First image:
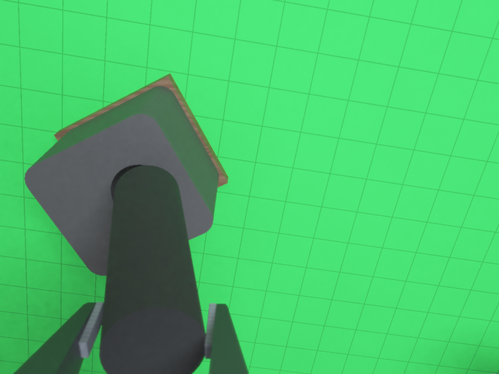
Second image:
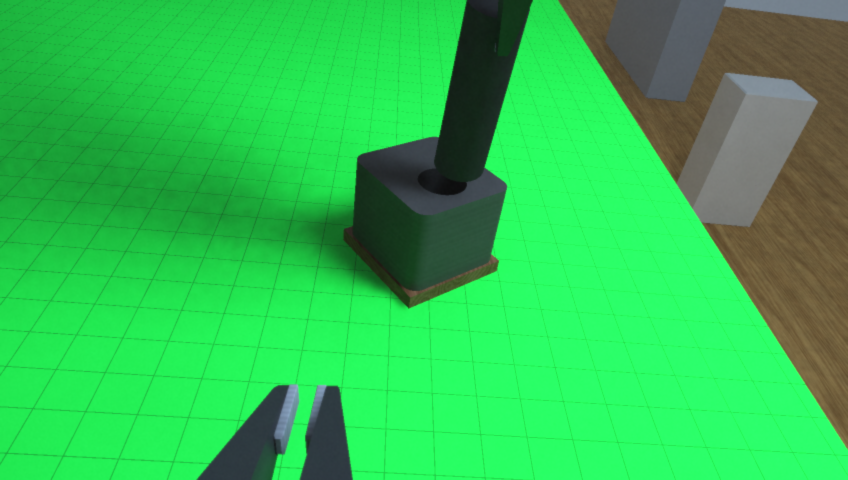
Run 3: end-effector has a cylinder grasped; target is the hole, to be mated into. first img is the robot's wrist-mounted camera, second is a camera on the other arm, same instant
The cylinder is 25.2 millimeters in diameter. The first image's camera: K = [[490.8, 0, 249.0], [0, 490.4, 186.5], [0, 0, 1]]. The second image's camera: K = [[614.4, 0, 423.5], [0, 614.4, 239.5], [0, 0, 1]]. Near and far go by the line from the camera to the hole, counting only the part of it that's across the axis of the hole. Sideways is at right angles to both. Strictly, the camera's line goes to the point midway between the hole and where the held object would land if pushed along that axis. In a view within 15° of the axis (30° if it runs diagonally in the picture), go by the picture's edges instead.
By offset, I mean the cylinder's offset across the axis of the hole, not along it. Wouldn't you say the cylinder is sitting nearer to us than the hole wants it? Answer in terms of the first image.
Yes
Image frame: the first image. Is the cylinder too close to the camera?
Yes.
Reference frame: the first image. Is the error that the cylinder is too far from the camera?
No
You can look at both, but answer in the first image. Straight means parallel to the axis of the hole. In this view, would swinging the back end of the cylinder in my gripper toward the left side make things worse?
No
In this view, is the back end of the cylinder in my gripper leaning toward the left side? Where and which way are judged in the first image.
No
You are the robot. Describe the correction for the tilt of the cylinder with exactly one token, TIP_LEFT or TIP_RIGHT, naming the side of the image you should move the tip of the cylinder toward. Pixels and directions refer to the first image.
TIP_RIGHT
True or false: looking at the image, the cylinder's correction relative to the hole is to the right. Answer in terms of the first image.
False
